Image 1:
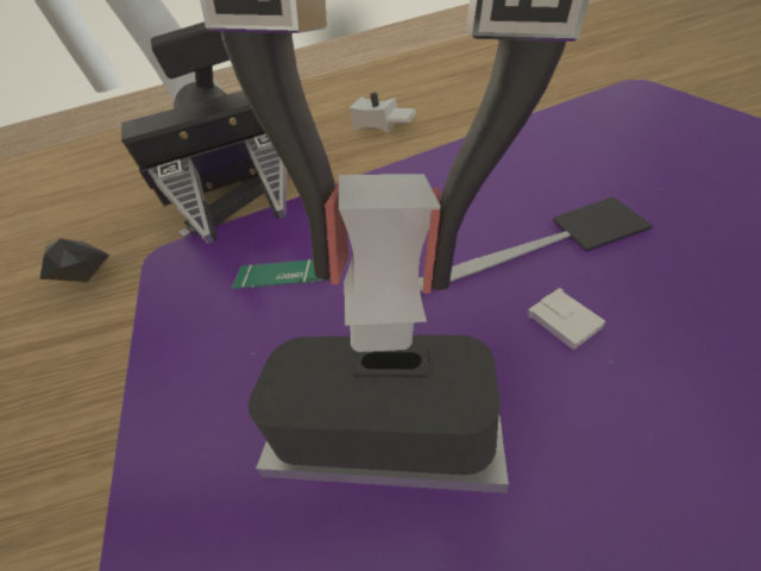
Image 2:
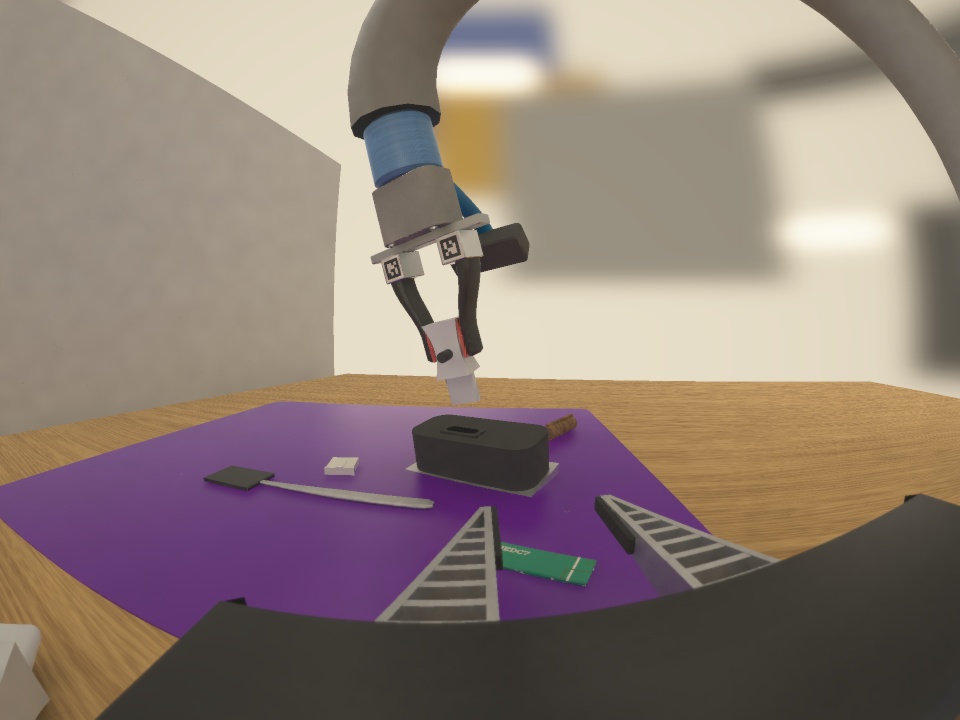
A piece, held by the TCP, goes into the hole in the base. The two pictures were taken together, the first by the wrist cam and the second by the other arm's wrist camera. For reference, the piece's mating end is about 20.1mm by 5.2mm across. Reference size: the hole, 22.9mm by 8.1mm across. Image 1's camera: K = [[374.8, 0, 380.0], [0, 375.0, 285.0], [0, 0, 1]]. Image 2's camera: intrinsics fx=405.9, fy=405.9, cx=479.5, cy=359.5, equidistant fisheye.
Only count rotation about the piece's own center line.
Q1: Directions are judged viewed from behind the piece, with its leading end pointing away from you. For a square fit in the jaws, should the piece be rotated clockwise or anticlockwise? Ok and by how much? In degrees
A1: 13 degrees clockwise
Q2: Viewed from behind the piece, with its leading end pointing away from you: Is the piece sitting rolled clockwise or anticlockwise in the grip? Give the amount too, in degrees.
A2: 13 degrees anticlockwise
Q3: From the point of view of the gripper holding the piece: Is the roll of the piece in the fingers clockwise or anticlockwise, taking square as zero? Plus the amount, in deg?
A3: 13 degrees anticlockwise
